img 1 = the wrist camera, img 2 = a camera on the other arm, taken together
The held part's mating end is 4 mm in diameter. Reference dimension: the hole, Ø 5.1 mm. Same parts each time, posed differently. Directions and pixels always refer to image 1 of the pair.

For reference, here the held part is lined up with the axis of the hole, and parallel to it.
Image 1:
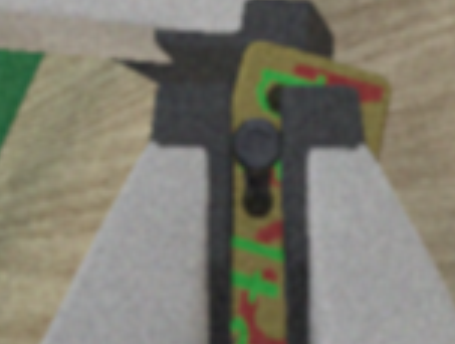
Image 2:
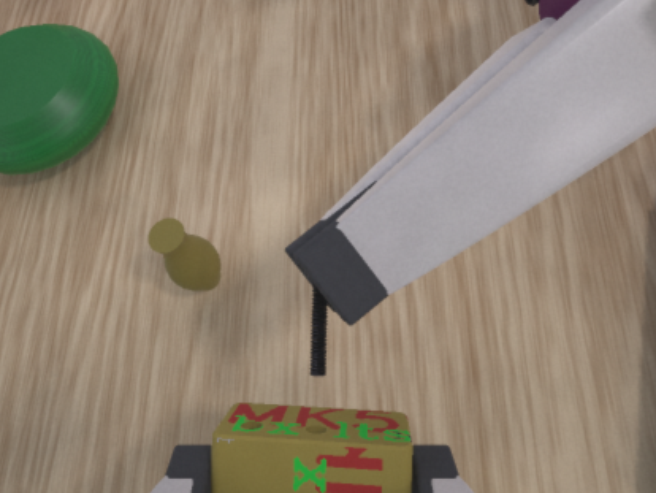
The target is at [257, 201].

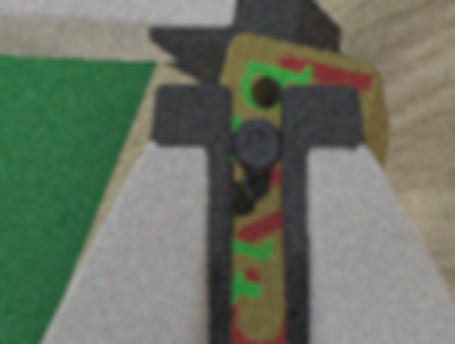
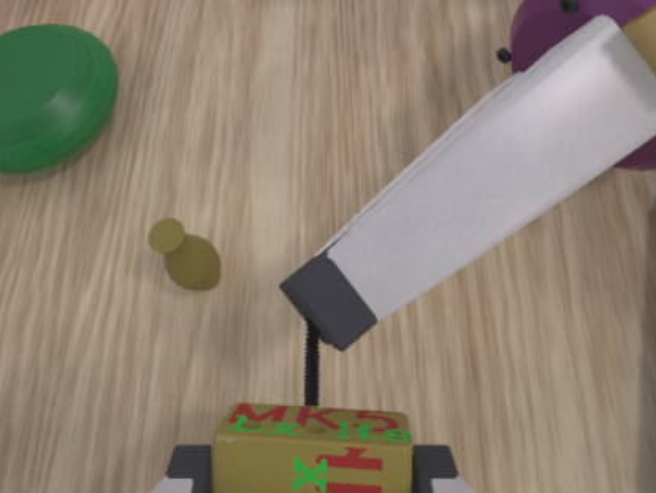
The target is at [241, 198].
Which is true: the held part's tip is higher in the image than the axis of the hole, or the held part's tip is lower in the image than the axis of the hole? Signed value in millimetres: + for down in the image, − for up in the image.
-0.7

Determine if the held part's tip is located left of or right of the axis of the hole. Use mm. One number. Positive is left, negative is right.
-3.1

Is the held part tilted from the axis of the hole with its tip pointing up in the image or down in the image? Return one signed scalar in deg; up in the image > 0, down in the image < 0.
1

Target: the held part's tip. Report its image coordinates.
[257, 186]

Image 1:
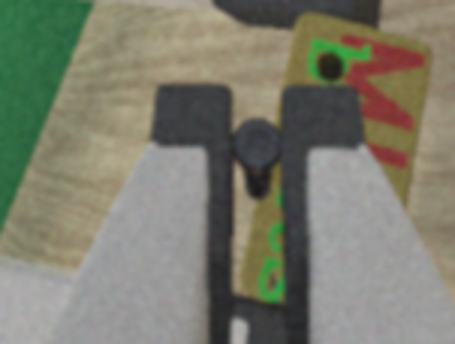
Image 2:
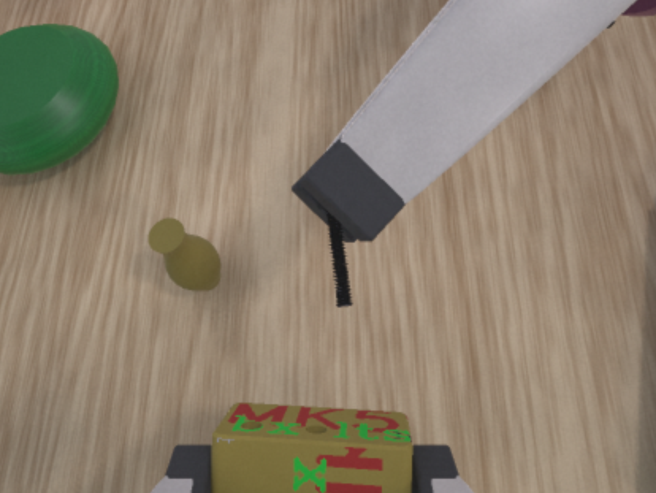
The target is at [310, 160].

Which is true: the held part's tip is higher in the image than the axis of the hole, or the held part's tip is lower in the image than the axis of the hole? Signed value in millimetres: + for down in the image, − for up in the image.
4.4

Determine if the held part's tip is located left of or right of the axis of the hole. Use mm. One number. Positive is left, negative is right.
6.9

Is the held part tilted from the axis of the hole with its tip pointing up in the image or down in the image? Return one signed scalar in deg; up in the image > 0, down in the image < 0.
-8

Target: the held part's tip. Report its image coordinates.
[257, 186]

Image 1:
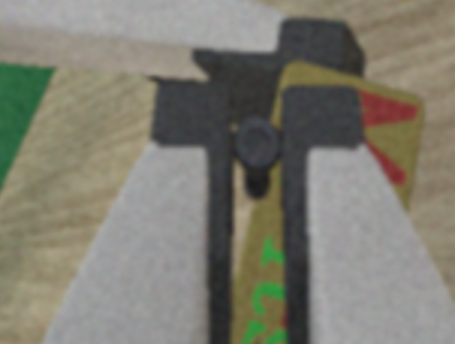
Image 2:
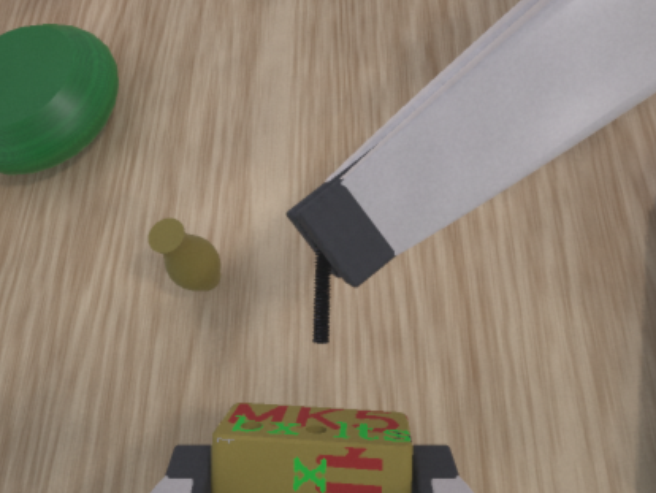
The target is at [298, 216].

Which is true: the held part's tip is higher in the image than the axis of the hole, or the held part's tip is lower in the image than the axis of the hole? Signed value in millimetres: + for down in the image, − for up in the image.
-0.8

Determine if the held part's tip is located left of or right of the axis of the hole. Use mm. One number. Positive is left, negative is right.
6.5

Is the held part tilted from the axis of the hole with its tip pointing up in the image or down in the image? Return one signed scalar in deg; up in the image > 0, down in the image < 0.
0

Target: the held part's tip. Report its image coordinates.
[256, 186]

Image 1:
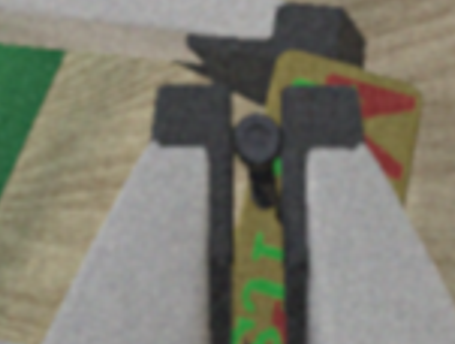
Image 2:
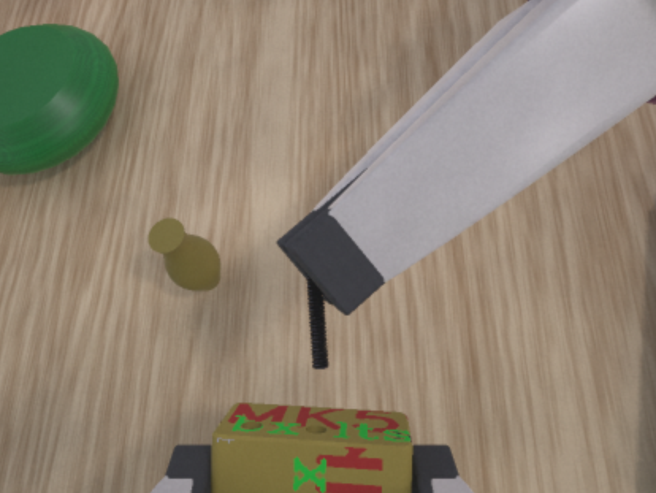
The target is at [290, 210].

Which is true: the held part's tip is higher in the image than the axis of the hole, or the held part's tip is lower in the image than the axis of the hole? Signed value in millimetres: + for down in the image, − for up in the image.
-0.2

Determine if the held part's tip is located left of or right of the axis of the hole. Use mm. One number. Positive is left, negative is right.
3.6

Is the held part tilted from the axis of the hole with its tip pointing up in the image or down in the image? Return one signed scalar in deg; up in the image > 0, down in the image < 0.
-6

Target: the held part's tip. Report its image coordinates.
[264, 196]

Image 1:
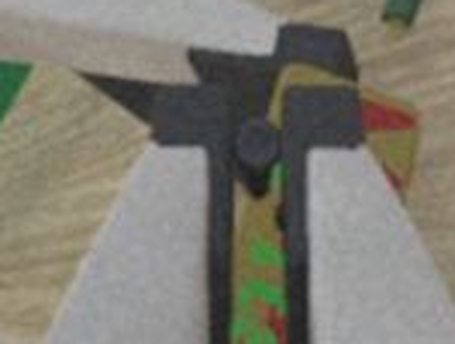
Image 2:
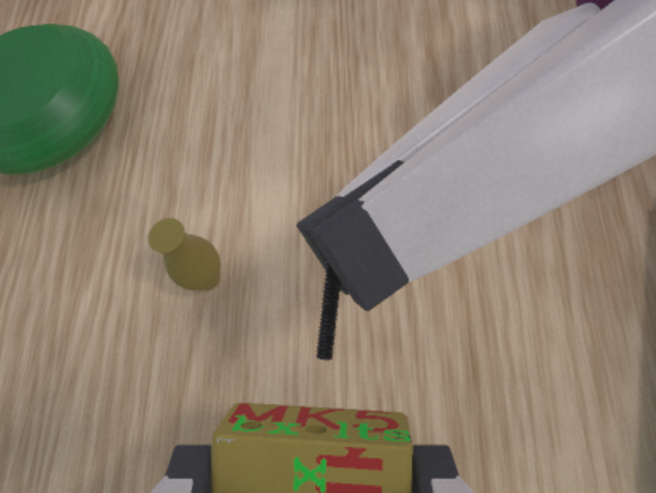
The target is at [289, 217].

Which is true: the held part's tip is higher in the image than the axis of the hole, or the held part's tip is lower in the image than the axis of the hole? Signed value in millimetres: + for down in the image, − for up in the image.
-0.2

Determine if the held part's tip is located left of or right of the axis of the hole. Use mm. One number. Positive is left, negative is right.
6.2

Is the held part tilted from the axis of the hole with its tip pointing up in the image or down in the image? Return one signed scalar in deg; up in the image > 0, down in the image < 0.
4

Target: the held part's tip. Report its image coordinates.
[257, 186]
